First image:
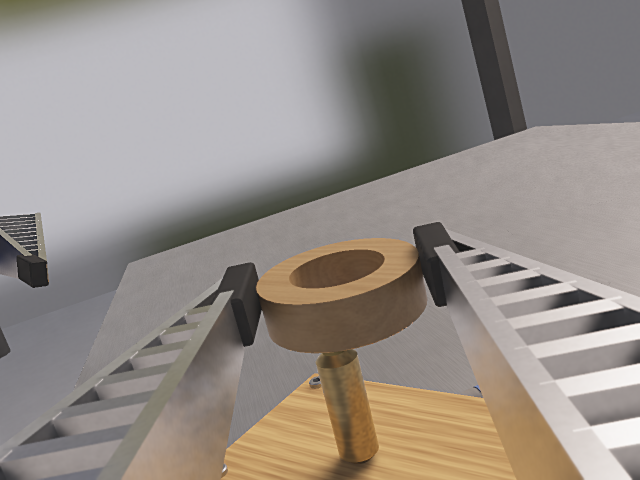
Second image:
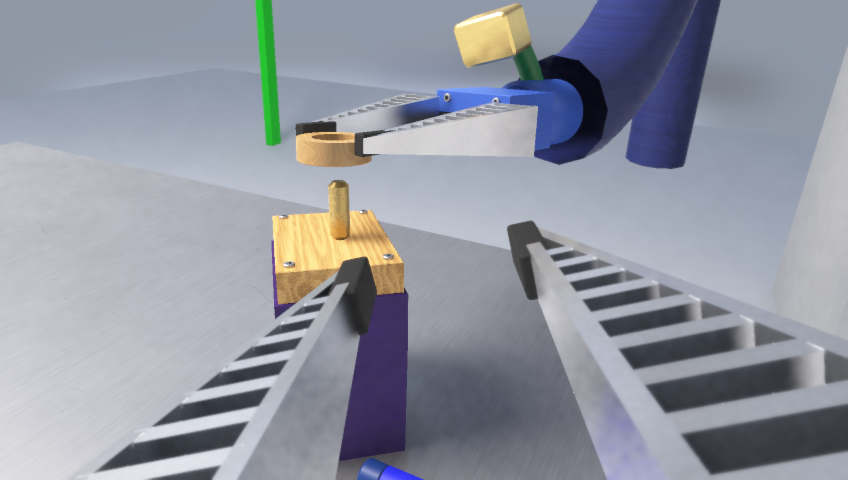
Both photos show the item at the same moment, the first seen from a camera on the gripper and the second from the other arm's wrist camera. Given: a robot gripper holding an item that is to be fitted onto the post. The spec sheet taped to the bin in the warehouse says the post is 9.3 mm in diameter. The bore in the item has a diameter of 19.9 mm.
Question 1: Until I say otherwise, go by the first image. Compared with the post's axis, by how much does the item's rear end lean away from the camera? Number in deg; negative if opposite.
-1
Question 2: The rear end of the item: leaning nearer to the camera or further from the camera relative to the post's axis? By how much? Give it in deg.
1 degree nearer
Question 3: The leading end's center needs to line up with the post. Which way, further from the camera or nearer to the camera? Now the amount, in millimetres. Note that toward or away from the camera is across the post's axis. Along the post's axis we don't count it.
2.7 mm further
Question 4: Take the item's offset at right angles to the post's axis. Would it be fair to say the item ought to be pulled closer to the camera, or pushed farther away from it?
pushed
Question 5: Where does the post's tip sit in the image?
(334, 349)
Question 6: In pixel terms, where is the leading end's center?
(347, 313)
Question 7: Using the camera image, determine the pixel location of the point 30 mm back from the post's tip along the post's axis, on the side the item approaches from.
(302, 217)
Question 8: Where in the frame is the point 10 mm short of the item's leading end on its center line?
(336, 268)
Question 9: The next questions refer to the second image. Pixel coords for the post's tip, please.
(338, 181)
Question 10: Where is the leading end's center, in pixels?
(334, 159)
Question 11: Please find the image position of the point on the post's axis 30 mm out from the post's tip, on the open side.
(335, 113)
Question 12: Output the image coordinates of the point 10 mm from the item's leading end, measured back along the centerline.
(334, 137)
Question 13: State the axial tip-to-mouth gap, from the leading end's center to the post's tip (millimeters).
8.7
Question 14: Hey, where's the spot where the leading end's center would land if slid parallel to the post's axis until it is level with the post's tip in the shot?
(335, 178)
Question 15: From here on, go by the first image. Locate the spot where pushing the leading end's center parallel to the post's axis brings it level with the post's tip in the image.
(355, 350)
